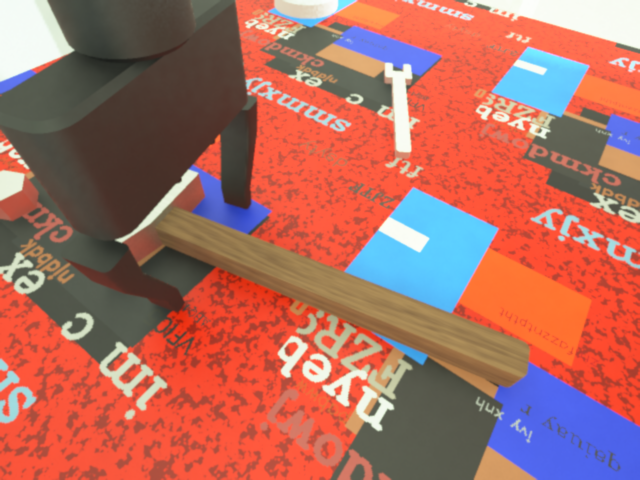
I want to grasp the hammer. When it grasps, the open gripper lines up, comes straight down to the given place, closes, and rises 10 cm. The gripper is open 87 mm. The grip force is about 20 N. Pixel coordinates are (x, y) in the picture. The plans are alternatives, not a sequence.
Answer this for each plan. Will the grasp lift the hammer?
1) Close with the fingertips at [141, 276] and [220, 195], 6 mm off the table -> Yes
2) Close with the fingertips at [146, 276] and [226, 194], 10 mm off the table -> Yes
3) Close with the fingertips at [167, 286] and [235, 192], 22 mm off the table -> No
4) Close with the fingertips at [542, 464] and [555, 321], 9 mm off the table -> No
